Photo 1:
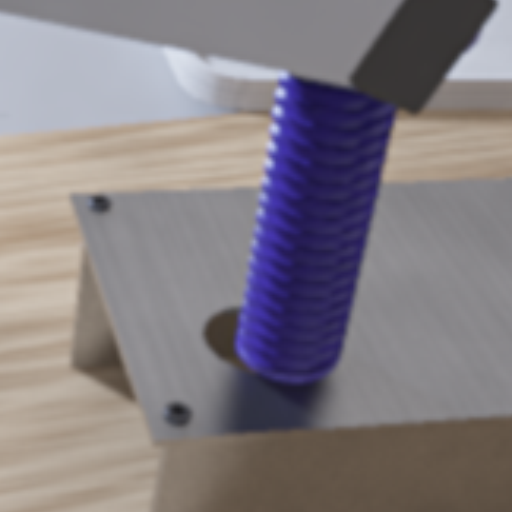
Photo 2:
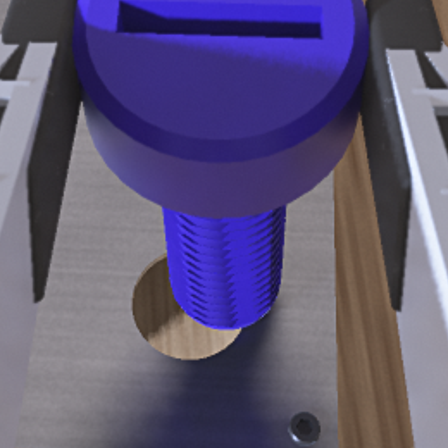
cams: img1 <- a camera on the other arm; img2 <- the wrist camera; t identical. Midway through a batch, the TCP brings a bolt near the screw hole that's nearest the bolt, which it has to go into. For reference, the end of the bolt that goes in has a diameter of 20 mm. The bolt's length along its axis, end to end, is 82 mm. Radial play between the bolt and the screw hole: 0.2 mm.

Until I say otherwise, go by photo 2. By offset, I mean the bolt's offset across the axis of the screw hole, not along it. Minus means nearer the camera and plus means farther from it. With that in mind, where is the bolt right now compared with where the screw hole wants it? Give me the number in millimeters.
+4 mm

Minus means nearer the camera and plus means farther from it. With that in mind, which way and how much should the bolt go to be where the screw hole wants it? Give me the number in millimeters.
-4 mm

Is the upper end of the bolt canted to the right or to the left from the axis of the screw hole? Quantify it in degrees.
1° left

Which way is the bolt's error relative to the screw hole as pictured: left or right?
Right

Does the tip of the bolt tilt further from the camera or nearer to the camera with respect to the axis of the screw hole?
Further

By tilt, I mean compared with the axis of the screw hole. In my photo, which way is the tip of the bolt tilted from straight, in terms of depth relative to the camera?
Away from the camera
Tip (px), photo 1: (288,350)
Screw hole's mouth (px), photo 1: (256,338)
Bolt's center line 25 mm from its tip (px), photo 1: (310,237)
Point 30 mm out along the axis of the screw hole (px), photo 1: (287,204)
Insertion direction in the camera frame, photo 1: [-0.07, 0.73, 0.68]
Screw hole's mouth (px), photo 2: (189,302)
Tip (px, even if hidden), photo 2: (226,277)
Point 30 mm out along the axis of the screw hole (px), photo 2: (188,221)
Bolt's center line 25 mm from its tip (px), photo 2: (224,215)
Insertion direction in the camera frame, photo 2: [0.01, 0.67, 0.75]
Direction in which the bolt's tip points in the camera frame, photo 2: [0.04, 0.63, 0.77]
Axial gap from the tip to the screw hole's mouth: 2 mm
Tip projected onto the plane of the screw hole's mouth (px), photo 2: (226,282)
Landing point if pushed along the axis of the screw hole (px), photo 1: (286,358)

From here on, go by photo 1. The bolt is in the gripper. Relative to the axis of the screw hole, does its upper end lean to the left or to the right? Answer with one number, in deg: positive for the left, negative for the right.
3
